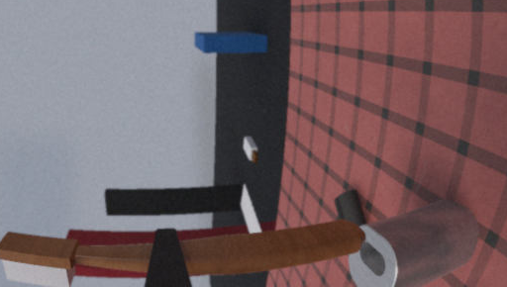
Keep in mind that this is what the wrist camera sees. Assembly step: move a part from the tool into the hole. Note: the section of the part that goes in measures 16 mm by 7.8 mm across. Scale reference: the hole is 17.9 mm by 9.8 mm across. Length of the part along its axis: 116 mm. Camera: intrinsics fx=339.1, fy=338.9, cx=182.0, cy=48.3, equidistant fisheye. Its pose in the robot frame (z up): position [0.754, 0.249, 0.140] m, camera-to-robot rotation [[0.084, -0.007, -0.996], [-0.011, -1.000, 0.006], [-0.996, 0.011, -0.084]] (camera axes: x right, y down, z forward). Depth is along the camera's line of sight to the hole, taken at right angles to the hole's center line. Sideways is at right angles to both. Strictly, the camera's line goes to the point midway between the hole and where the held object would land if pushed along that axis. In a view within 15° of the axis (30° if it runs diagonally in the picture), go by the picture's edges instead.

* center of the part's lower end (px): (358, 233)
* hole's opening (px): (372, 258)
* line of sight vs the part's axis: 59°
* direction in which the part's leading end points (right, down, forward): [1.00, 0.00, 0.06]
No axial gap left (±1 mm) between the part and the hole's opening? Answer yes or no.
no
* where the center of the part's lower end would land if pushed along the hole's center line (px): (385, 225)
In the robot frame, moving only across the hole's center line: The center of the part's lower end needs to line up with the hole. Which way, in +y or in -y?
-y
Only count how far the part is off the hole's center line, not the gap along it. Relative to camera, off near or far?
Near
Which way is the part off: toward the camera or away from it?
Toward the camera, 13 mm.
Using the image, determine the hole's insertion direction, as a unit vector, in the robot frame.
[0.00, 0.00, -1.00]
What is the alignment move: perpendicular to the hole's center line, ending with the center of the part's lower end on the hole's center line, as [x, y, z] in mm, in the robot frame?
[-3.4, -16.3, 0.0]
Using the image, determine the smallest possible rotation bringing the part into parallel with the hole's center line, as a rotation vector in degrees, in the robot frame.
[1, 1, 0]
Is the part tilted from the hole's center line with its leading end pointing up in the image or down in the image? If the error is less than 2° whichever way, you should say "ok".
ok
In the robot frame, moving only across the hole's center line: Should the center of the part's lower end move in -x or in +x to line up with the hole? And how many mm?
-x, 3 mm
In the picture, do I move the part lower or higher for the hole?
Move it lower in the picture.
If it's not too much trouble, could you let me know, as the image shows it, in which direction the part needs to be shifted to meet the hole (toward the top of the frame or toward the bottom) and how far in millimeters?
Toward the bottom of the frame, 11 mm
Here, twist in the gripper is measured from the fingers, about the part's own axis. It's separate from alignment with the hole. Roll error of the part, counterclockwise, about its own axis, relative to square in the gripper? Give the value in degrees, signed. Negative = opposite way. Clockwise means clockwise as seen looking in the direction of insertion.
0
